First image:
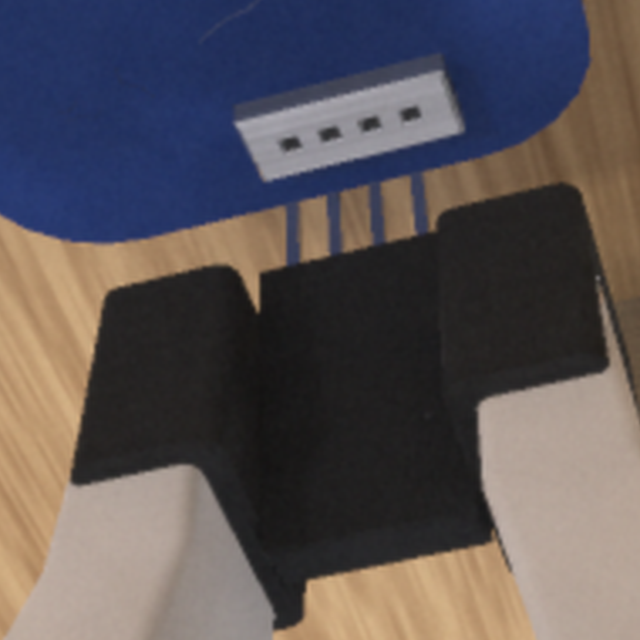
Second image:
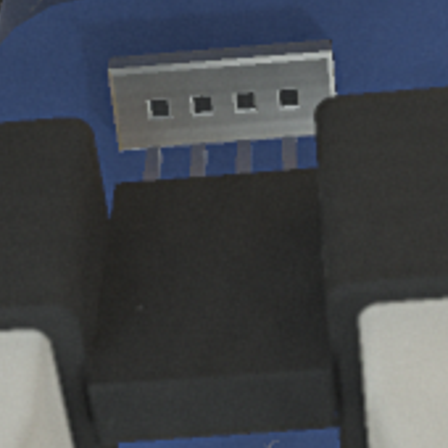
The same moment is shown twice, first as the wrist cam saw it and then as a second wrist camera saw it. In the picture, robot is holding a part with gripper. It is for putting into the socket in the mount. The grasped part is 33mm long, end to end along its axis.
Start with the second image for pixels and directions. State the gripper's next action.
It's lined up and straight, so push it straight in.
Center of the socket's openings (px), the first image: (350, 130)
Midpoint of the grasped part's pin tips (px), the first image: (355, 191)
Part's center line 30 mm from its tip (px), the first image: (375, 511)
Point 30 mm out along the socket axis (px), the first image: (370, 428)
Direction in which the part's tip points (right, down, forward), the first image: [-0.05, -0.73, 0.69]
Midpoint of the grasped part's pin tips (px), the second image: (221, 147)
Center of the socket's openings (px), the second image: (223, 104)
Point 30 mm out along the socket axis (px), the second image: (216, 315)
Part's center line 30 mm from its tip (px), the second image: (213, 380)
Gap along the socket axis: 7.0 mm
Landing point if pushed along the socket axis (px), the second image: (223, 105)
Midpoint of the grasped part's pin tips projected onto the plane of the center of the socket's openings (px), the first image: (351, 129)
